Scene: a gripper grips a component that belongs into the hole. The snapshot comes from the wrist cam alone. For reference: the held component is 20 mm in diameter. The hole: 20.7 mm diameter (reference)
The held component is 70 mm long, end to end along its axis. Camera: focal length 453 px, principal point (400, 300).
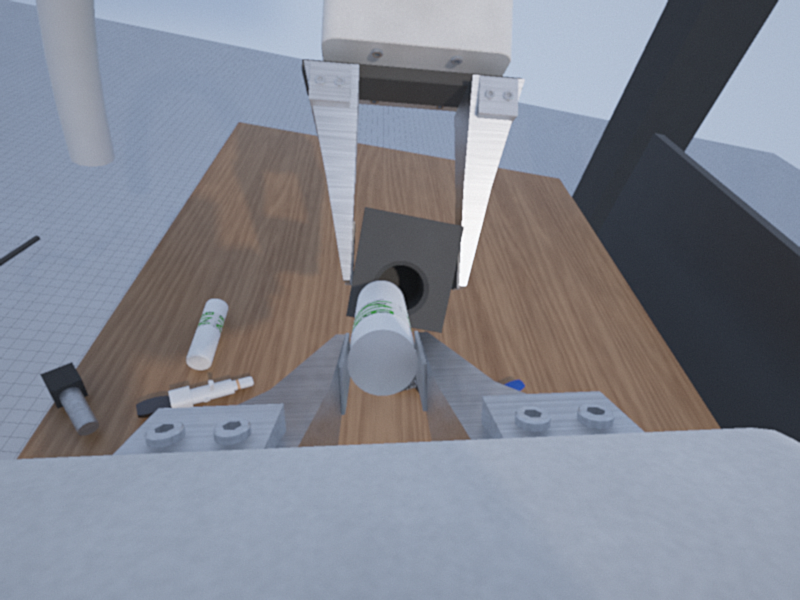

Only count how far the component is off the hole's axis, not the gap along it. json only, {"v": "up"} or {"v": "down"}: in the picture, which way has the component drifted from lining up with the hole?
{"v": "down"}
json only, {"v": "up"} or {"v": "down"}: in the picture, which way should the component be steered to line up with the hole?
{"v": "up"}
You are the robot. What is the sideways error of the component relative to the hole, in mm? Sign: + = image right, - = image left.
-8.6 mm
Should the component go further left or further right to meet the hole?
right
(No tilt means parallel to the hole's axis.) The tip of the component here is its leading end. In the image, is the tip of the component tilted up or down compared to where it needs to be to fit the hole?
up
